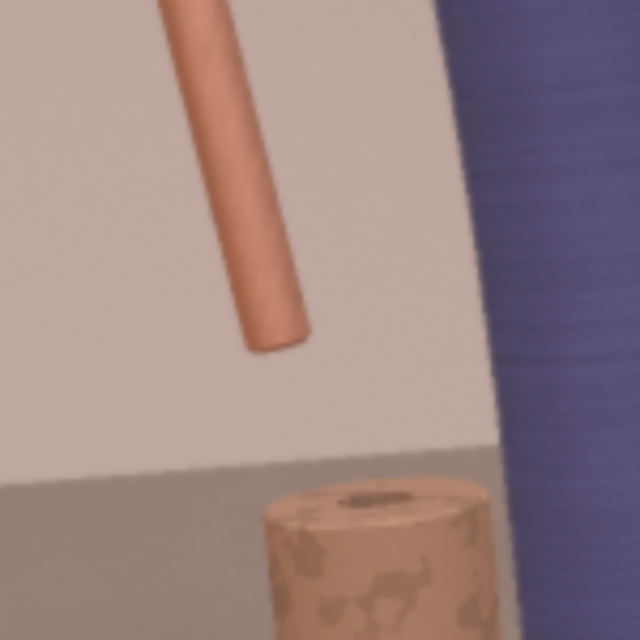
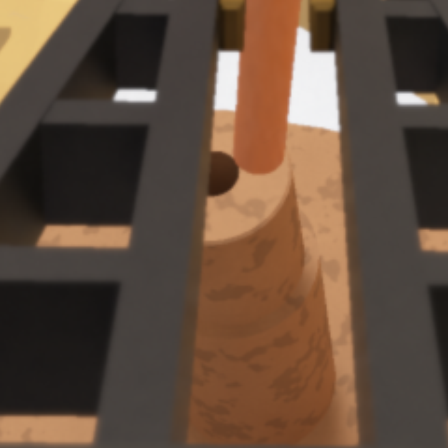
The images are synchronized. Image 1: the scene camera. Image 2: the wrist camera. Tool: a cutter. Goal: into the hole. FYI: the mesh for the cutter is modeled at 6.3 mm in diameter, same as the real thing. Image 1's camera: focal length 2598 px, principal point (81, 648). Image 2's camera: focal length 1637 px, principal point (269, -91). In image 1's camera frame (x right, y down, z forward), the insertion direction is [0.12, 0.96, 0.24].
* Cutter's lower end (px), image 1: (280, 347)
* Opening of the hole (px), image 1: (375, 499)
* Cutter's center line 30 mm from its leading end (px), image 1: (200, 32)
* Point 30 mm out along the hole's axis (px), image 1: (344, 175)
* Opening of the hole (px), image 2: (212, 173)
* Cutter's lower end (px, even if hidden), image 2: (258, 155)
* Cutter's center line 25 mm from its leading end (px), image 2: (268, 32)
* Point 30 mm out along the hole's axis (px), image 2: (182, 36)
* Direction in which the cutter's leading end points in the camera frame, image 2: [-0.05, 0.66, 0.75]
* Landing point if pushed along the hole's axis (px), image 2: (269, 216)
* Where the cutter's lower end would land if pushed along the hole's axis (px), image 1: (295, 494)
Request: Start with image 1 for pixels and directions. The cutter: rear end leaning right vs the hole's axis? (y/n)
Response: No
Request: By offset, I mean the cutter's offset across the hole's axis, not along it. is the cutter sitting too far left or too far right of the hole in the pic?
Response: too far left
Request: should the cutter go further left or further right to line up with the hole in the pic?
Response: further right
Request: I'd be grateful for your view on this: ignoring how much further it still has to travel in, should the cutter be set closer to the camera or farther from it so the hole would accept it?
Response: closer
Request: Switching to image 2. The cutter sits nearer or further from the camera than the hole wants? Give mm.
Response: Nearer, 8.1 mm.
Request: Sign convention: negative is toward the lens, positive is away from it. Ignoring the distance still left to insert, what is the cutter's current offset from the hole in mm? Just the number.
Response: -8.1
